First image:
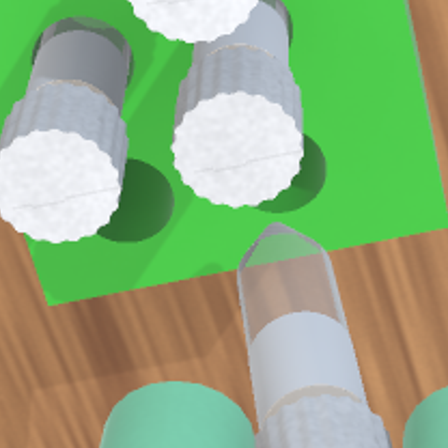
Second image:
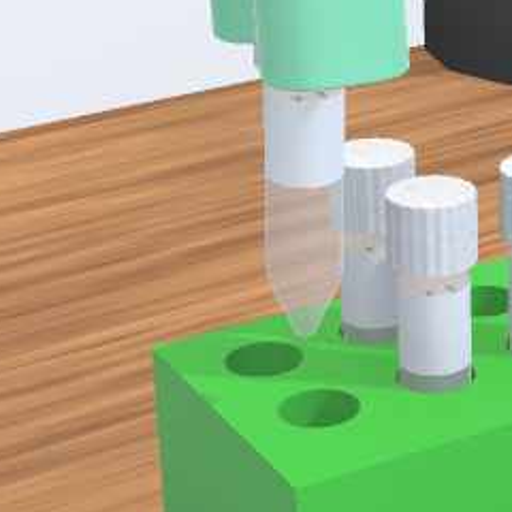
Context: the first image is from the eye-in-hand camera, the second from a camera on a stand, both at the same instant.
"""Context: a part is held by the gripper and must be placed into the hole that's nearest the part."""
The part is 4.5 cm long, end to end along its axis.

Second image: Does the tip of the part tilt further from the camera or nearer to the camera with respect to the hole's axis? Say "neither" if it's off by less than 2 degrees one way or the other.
further
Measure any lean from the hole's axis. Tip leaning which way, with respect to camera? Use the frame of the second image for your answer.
Away from the camera.
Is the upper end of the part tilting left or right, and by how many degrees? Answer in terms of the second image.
Right, 2.2 degrees
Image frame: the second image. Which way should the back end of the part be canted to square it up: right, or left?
It should be canted left.
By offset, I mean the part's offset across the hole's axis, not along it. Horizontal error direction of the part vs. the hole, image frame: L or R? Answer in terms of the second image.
L
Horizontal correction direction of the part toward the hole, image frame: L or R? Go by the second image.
R
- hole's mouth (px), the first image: (277, 170)
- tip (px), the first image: (276, 232)
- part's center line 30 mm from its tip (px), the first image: (311, 409)
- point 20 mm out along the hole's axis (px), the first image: (278, 273)
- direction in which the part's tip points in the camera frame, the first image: [-0.14, -0.44, 0.89]
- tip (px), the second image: (305, 332)
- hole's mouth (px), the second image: (319, 408)
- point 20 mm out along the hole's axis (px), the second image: (312, 259)
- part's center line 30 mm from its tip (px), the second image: (304, 109)
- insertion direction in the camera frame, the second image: [-0.01, 0.95, 0.32]
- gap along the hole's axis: 10 mm
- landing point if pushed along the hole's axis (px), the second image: (308, 409)
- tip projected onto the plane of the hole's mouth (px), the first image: (275, 180)
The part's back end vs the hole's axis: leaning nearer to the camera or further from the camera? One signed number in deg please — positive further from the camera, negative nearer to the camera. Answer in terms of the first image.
-1.1
